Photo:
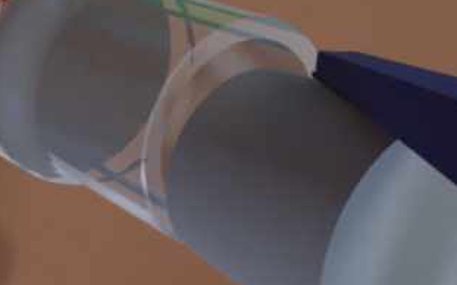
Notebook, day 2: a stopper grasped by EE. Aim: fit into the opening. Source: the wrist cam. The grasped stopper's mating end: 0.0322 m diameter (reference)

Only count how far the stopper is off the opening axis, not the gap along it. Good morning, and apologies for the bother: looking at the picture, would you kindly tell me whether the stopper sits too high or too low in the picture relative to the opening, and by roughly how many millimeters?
Too low, by 3.7 mm

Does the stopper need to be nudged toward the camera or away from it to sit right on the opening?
Away from it

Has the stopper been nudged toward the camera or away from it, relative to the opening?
Toward it

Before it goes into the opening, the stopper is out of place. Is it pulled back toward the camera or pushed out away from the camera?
Pulled back
